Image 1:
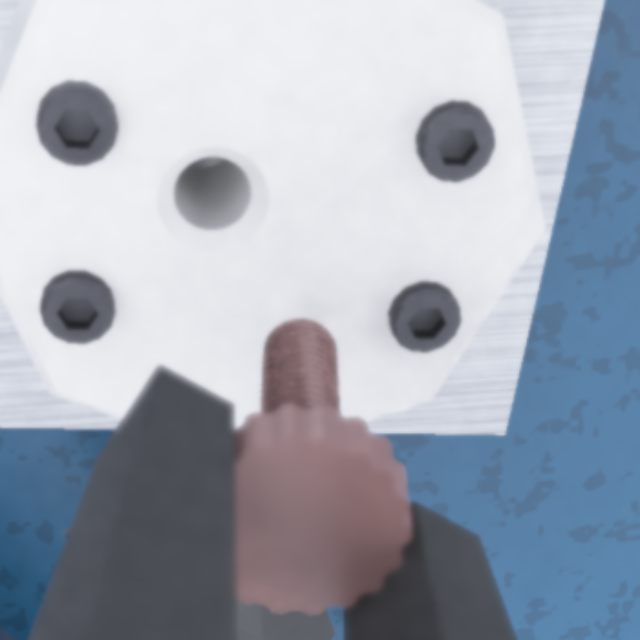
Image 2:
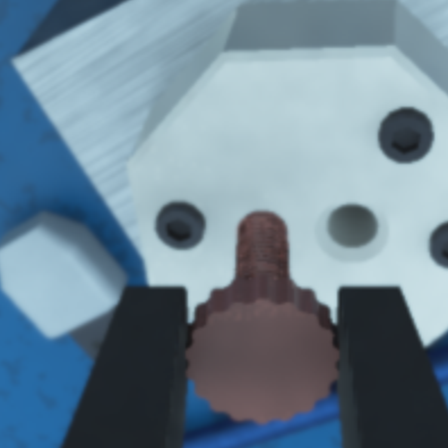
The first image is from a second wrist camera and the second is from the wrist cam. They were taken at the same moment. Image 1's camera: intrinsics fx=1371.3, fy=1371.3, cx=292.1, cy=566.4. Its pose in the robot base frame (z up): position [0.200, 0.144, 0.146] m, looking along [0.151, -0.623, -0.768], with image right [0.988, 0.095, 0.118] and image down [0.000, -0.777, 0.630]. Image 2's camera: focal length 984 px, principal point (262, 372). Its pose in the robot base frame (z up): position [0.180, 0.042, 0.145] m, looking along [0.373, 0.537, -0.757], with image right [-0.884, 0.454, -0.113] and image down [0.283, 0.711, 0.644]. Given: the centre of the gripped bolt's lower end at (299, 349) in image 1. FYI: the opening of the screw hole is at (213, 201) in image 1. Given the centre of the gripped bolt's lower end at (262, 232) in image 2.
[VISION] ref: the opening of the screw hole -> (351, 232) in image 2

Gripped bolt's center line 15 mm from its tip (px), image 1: (300, 454)
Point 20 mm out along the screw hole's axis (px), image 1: (235, 326)
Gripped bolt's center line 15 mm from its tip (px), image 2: (262, 308)
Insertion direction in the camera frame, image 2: [0.11, -0.64, 0.76]
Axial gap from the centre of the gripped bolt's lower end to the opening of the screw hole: 0.0083 m
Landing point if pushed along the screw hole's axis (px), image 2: (270, 194)
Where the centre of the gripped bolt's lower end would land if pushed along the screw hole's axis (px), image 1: (287, 299)
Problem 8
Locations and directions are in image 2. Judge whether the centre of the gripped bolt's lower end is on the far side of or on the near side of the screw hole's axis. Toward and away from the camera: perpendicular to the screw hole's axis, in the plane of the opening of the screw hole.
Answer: Near side
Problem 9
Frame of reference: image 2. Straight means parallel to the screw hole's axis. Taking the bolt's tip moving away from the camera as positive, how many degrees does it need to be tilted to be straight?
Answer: -3°
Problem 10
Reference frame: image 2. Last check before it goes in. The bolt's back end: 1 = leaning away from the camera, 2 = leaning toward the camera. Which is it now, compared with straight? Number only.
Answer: 2
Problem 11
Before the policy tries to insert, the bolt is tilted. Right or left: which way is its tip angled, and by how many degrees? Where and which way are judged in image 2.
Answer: Left, 6 degrees
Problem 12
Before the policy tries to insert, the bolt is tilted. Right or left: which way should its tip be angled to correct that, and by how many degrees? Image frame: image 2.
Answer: Right, 6 degrees
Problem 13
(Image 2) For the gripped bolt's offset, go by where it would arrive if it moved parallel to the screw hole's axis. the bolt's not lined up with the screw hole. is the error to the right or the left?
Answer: to the left
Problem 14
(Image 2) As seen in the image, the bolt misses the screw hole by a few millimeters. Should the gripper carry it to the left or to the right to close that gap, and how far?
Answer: To the right, 10.2 mm
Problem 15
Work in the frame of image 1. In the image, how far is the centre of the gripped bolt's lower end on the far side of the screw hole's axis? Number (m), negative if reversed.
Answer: +0.0099
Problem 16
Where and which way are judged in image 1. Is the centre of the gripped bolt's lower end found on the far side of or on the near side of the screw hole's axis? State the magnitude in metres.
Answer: 0.0099 m to the far side
